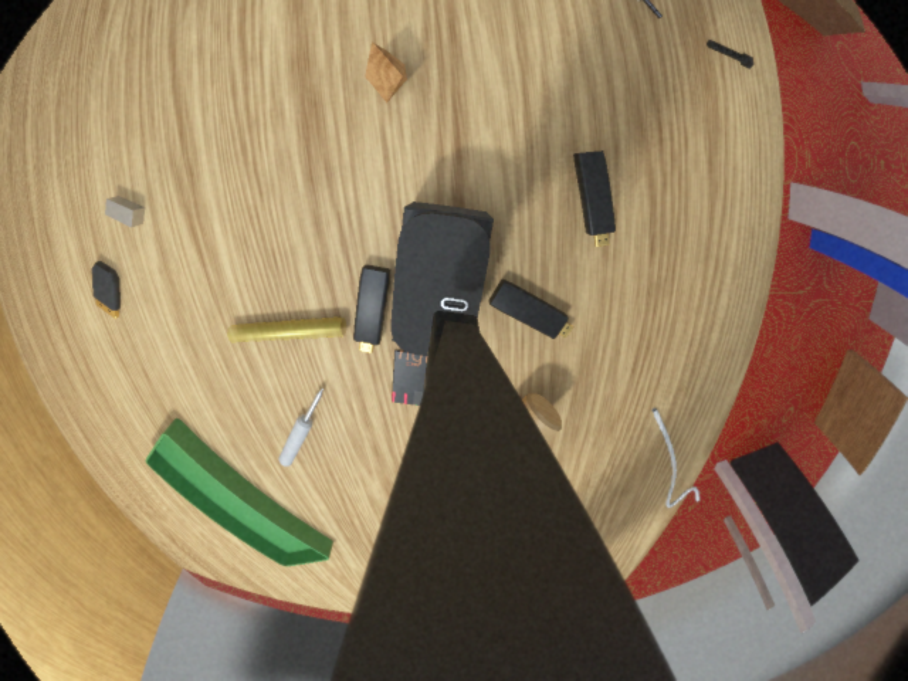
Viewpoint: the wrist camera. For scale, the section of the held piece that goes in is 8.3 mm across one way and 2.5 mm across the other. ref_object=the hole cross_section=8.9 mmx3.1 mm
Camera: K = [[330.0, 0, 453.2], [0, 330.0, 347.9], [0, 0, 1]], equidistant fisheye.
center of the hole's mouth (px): (454, 304)
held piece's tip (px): (454, 315)
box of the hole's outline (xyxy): [443, 299, 465, 309]
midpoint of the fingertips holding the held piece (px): (453, 353)
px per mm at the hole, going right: 2.6
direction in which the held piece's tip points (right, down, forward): [0.00, -0.48, 0.88]
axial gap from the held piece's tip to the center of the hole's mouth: 10.4 mm
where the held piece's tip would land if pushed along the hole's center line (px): (454, 304)
